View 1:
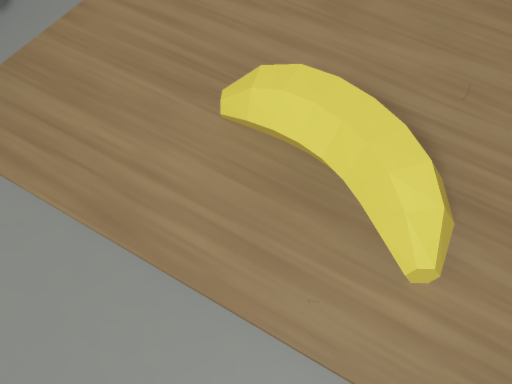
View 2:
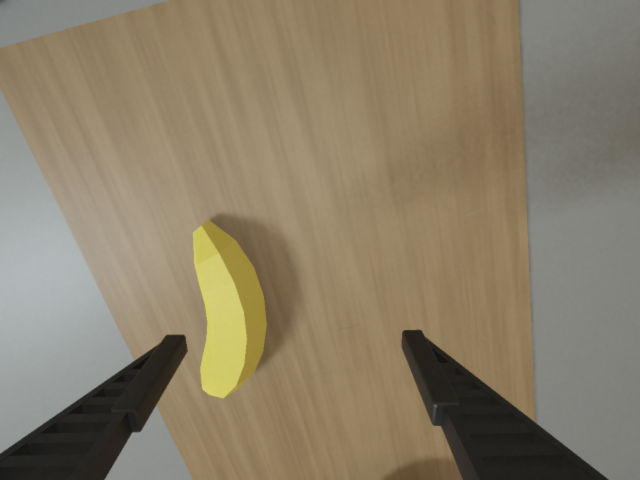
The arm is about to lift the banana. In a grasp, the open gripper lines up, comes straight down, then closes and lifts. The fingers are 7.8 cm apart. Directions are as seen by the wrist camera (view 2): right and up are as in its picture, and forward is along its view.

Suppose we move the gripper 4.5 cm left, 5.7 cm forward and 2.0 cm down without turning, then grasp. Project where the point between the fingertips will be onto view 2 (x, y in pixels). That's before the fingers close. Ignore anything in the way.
[218, 346]

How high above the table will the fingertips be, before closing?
3.5 cm

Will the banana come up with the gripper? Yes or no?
No
